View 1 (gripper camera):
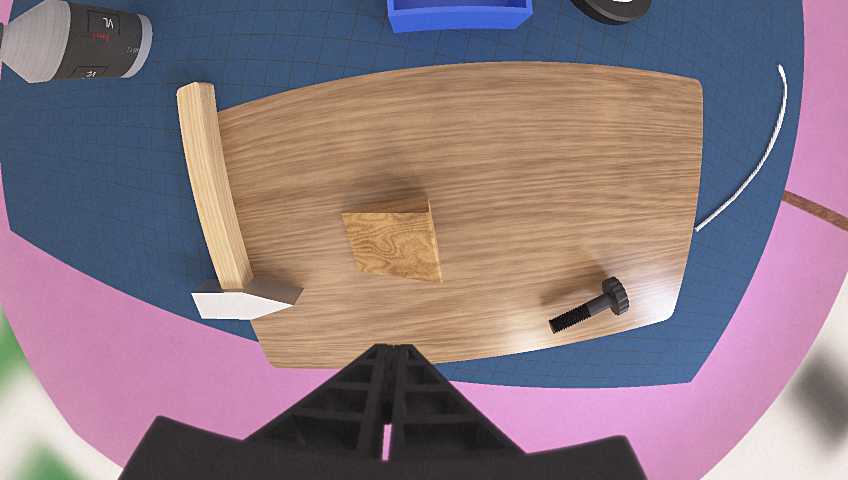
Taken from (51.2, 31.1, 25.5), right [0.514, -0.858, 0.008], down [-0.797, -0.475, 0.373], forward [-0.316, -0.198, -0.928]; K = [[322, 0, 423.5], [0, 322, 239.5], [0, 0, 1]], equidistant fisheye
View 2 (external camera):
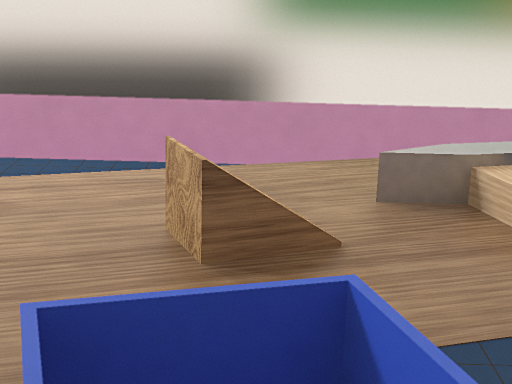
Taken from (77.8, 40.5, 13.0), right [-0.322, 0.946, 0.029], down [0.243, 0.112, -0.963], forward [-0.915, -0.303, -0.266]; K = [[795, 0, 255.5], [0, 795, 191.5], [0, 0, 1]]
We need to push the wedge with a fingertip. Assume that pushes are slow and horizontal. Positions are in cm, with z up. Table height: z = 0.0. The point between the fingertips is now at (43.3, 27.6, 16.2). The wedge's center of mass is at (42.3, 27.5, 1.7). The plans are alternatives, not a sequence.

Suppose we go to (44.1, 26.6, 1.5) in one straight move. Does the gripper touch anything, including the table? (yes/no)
yes

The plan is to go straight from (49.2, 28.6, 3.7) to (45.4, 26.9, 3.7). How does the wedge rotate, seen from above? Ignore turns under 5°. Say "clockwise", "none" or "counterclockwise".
clockwise

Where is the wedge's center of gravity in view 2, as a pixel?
(232, 207)

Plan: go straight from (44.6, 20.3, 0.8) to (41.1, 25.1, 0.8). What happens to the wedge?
It slides, and turns clockwise by about 45° (seen from above).

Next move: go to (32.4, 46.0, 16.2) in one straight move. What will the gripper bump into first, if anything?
Nothing

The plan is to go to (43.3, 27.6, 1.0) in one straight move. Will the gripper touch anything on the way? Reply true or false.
true
